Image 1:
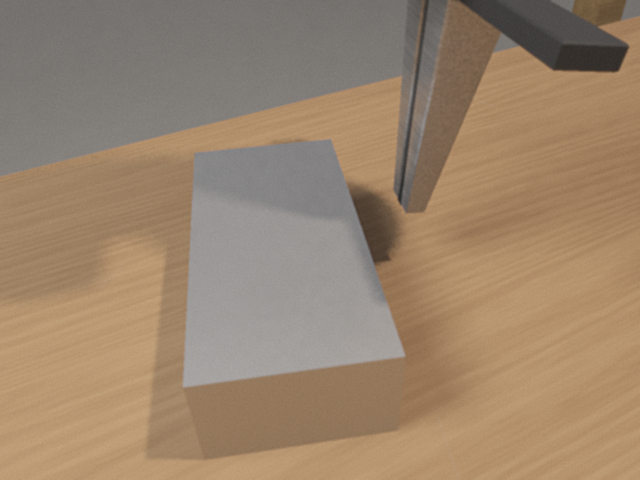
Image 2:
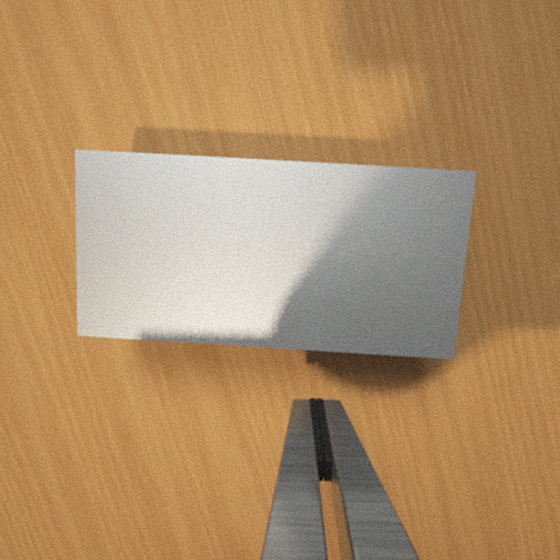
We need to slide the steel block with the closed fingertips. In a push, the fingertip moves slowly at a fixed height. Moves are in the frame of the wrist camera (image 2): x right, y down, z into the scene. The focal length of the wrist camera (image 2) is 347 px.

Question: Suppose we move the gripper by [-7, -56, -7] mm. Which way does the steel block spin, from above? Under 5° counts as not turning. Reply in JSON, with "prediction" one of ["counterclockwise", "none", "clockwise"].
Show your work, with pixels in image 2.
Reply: The push goes from [315, 407] to [297, 237].
In image 2, it goes mostly up.
The center of mass is at [271, 254].
The push's line passes right of the center of mass.
Pushing up, right of the center of mass, turns it counterclockwise.
Answer: {"prediction": "counterclockwise"}
